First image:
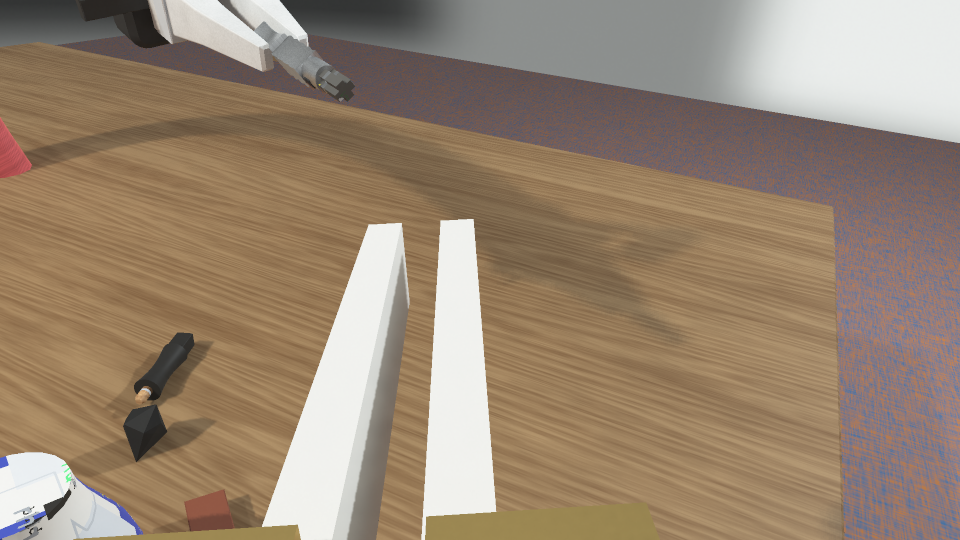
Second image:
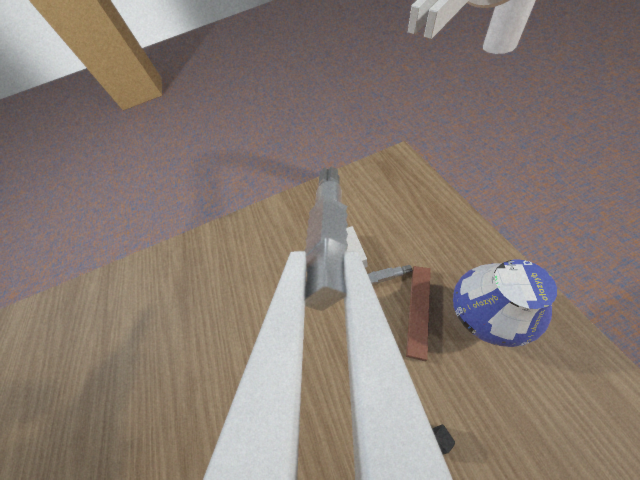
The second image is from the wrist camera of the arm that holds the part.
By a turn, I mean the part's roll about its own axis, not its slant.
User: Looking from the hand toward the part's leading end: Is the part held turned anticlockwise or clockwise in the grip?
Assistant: Clockwise
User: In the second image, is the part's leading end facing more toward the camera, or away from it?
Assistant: Away
